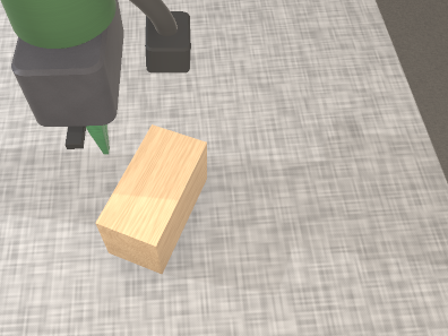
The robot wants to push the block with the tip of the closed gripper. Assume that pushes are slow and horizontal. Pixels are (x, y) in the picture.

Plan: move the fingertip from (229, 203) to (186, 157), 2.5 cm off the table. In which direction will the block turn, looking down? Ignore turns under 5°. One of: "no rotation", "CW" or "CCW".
CCW
